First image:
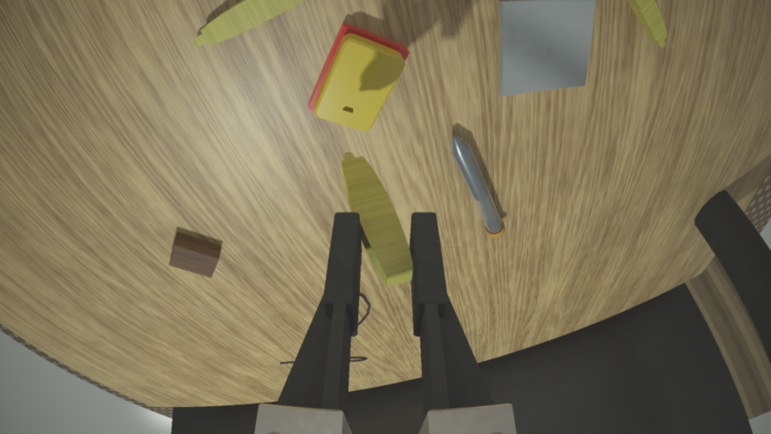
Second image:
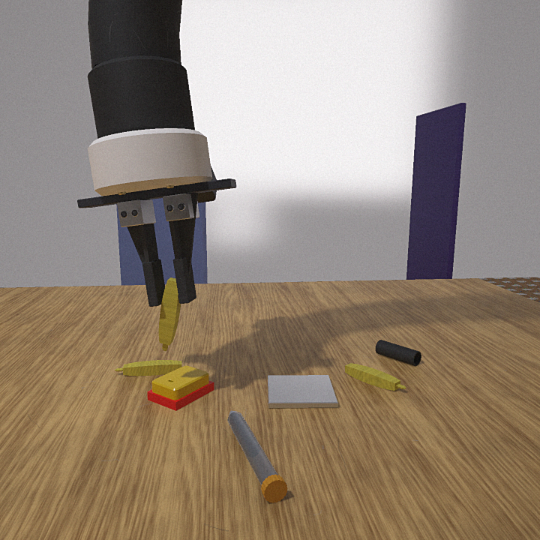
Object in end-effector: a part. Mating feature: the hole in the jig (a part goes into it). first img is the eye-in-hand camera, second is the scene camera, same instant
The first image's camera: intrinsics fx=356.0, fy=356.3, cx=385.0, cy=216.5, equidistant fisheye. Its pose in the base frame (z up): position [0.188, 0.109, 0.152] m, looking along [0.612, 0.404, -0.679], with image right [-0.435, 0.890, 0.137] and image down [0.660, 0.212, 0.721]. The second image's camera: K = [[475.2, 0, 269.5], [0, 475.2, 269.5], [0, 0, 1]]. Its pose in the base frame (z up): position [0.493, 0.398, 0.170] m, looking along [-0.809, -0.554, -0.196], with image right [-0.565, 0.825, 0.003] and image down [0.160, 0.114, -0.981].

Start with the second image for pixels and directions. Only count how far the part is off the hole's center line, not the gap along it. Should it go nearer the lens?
No
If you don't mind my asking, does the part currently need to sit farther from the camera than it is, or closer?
farther
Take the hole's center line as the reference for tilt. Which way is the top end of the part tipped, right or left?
It's tipped right.
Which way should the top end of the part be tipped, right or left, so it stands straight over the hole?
It should be tipped left.
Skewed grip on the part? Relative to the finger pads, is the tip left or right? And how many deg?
19 degrees left
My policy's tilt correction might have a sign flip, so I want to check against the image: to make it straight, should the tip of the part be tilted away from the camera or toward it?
The tip should be tilted toward the camera.
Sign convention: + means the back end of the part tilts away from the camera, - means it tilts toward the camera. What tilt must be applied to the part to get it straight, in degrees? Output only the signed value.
+8
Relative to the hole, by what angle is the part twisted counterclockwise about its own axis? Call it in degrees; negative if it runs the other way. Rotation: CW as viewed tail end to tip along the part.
26
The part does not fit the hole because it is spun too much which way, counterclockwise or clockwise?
counterclockwise
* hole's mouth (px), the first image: (348, 109)
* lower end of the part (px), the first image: (347, 153)
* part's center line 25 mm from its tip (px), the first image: (366, 199)
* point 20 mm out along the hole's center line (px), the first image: (351, 134)
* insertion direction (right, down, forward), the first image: [-0.14, -0.72, 0.68]
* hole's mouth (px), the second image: (170, 381)
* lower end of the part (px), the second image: (164, 350)
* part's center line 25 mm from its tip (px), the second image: (169, 320)
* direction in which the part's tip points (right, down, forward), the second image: [-0.19, 0.94, 0.29]
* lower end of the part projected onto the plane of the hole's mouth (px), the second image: (166, 383)
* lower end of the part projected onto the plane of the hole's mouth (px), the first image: (344, 118)
